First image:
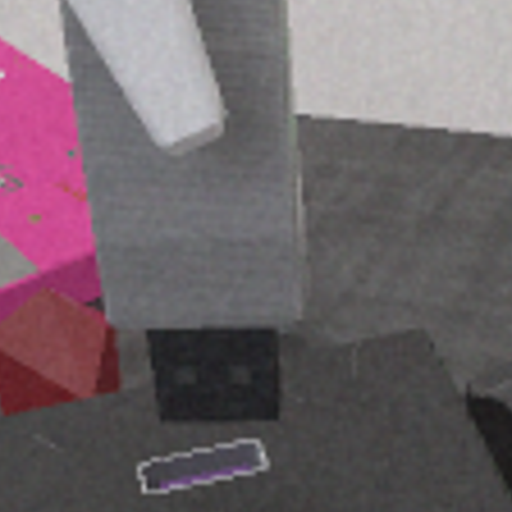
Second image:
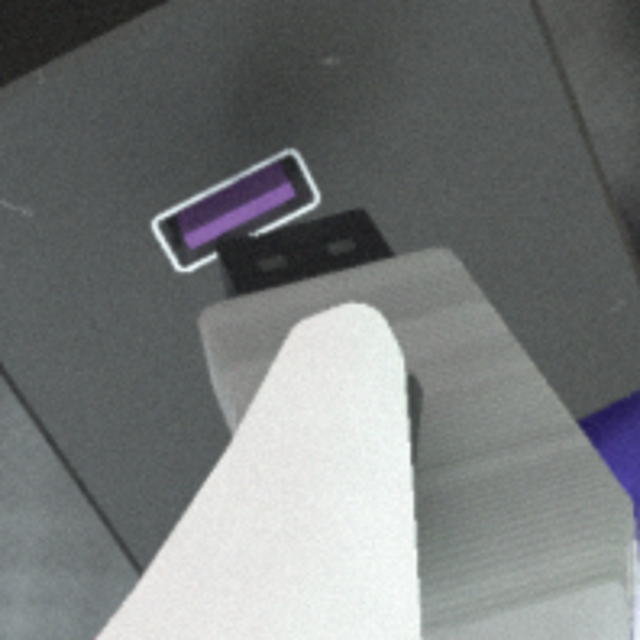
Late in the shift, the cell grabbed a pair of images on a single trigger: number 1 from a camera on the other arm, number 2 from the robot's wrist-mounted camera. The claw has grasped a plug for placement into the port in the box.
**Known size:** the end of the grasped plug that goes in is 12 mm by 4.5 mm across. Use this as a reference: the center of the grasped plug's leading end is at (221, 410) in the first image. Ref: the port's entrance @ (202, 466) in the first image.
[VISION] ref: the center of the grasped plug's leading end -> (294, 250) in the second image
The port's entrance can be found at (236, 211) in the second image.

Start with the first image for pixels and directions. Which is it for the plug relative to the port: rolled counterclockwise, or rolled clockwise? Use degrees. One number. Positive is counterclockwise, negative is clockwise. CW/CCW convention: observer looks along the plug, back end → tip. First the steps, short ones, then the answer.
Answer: Across its tip, its midline runs from (162, 412) to (281, 409)
Matched to the port, that would run from (162, 421) to (280, 400)
So it's rolled about 16° clockwise
So: -16

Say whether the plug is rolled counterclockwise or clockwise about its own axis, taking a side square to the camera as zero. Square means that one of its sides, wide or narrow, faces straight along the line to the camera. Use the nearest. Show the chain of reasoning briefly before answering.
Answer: Across its tip, its midline runs from (162, 412) to (281, 409)
Square to the camera, that would run from (162, 418) to (281, 403)
So it's rolled about 10° clockwise
So: Clockwise

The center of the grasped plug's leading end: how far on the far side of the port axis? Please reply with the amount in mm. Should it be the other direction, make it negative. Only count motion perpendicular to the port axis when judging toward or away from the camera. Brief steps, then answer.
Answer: The first image: tip at (221, 410), port at (202, 466)
The second image: tip at (294, 250), port at (236, 211)
Let g be the gap along the axis, d the offset away from the first image's camera, and s the offset to the right in the first image
s ≈ 3.0 mm
In the first image it looks 5.1 mm out along the axis: 0.8 g + 0.61 d - 0.01 s = 5.1
In the second image it looks 4.4 mm out along the axis: 0.45 g - 0.89 d - 0.05 s = 4.4
Solving: g = 7.4 mm, d = -1.3 mm
So: -1.3

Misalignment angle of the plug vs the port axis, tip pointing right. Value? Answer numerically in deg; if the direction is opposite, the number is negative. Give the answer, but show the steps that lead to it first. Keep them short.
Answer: Tip at (221, 410)
20 mm back along its center line: (200, 234)
If it were straight, that would be at (191, 237)
The difference has a component of 8.8 px right
At about 10.77 px/mm, that's 8.8 / 10.77 = 0.8 mm
Its back end leans asin(0.8 / 20) = 2° that way, so its tip points left
So: -2

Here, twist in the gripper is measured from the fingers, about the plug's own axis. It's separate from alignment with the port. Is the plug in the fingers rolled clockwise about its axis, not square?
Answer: Yes

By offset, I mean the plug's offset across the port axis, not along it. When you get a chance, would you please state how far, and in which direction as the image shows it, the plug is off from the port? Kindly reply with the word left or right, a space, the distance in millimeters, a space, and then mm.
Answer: right 3.0 mm

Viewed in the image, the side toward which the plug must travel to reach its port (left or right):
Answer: Left
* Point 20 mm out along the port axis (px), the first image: (171, 303)
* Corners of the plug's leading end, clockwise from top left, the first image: (165, 399), (283, 396), (279, 422), (159, 425)
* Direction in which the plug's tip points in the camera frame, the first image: [0.04, 0.82, 0.57]
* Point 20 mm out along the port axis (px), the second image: (283, 330)
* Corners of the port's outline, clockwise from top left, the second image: (154, 222), (292, 151), (317, 200), (181, 270)
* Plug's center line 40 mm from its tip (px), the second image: (447, 528)
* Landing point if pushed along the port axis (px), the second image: (276, 209)
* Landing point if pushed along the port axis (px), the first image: (232, 468)

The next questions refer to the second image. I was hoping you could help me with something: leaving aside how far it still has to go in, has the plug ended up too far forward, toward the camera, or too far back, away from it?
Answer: back

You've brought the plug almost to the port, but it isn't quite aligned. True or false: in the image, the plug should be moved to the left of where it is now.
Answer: True

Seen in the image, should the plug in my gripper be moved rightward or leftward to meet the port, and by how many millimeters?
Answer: Leftward, 3.0 mm
